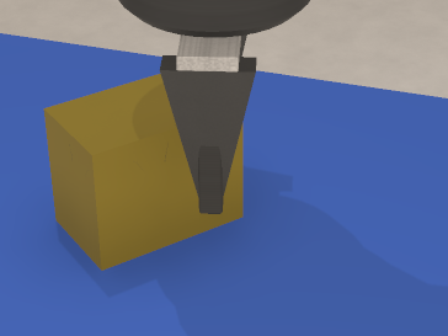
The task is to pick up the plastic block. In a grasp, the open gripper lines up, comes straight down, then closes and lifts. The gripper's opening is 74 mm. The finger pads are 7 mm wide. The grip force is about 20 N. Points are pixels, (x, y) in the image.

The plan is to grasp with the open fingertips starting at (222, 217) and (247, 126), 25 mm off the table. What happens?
It slips out as the fingers close.
